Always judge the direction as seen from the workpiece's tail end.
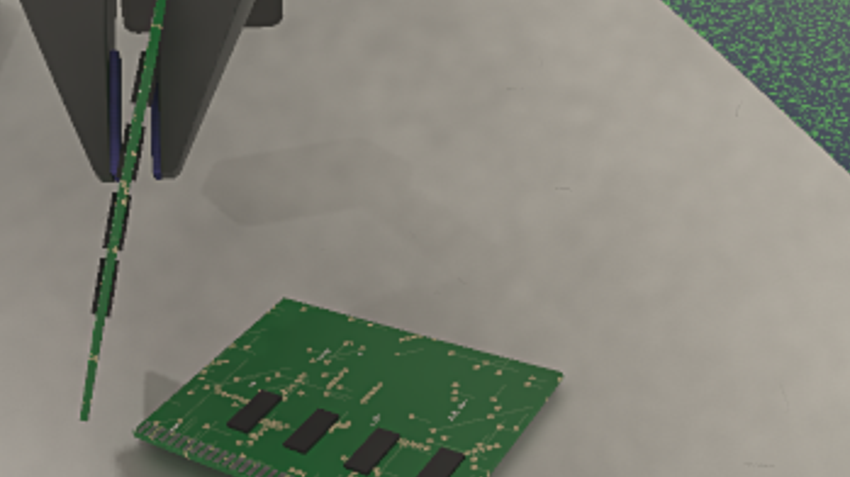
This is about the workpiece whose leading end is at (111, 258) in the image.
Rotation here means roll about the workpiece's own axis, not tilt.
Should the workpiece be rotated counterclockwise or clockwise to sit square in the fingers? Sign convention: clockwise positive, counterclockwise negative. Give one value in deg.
16
